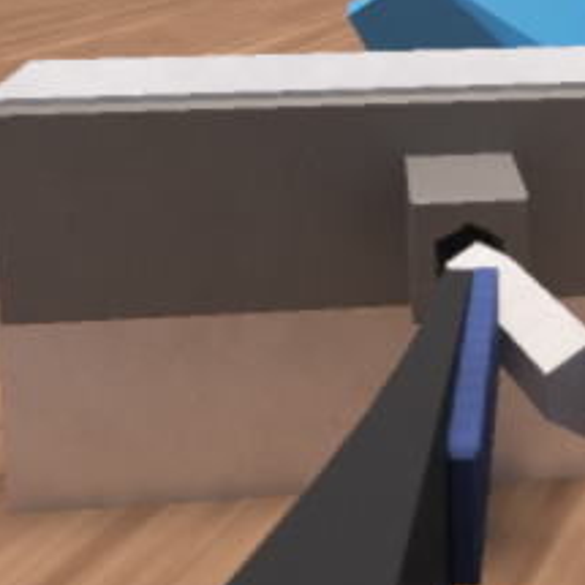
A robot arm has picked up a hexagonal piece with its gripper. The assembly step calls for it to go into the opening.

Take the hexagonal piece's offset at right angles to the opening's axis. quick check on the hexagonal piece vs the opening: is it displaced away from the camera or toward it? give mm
toward the camera, 3.4 mm
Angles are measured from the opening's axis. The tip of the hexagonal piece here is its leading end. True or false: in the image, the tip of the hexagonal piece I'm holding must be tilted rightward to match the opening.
True
